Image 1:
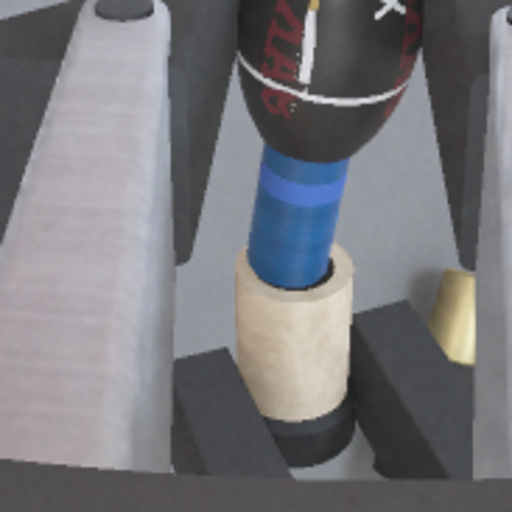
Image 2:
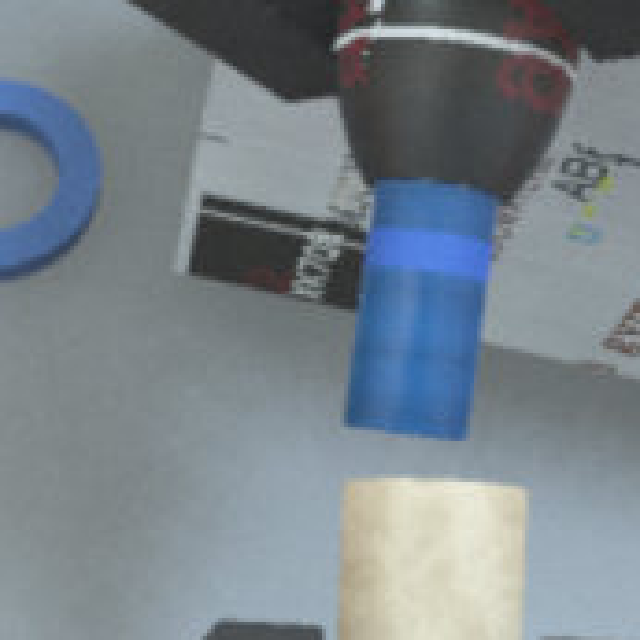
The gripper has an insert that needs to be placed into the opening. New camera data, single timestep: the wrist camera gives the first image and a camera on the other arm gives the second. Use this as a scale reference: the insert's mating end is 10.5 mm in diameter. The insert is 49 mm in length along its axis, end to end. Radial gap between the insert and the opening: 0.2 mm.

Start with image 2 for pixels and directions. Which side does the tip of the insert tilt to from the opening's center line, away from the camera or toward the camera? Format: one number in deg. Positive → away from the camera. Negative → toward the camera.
6
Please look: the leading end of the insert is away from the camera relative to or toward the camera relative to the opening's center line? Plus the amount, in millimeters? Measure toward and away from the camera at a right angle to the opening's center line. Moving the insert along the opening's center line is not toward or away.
Toward, 3 mm
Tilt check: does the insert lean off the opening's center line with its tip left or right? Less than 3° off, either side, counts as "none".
Left
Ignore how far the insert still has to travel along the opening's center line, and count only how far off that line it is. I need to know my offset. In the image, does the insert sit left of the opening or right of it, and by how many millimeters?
Left of it, 3 mm
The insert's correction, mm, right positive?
3 mm
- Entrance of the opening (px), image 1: [294, 266]
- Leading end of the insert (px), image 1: [286, 261]
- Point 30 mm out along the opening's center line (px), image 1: [298, 68]
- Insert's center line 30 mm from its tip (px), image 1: [322, 64]
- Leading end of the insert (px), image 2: [404, 434]
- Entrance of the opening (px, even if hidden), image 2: [435, 487]
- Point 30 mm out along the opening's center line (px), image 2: [451, 148]
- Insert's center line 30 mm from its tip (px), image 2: [452, 84]
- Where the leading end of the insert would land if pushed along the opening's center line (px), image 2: [402, 482]
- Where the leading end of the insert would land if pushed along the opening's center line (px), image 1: [286, 286]
